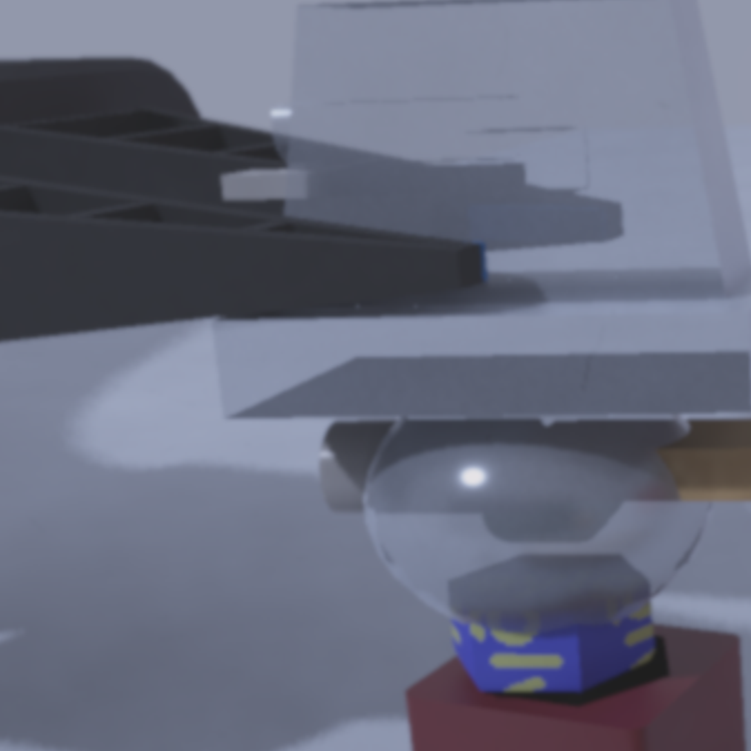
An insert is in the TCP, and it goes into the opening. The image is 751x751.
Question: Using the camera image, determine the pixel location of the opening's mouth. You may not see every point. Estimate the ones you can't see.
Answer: [577, 663]

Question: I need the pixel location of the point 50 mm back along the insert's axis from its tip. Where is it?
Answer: [521, 249]

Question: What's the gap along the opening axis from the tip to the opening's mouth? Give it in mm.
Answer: 1.2 mm

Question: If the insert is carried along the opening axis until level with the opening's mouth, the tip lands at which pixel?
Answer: [554, 668]

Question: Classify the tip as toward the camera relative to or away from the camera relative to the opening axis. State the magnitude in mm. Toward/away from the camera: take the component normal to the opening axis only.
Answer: toward, 0.6 mm

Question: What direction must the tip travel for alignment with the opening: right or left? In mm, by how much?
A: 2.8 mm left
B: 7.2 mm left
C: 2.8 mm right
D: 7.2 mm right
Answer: C

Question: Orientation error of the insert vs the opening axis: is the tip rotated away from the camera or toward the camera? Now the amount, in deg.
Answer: toward, 3 degrees

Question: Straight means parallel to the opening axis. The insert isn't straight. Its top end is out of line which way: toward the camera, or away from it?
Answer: away

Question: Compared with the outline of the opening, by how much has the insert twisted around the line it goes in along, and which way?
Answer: Anticlockwise, 15°.

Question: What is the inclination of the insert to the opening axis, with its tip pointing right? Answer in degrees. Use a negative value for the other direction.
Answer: -1

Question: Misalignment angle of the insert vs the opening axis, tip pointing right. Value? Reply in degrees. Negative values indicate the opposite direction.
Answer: -1
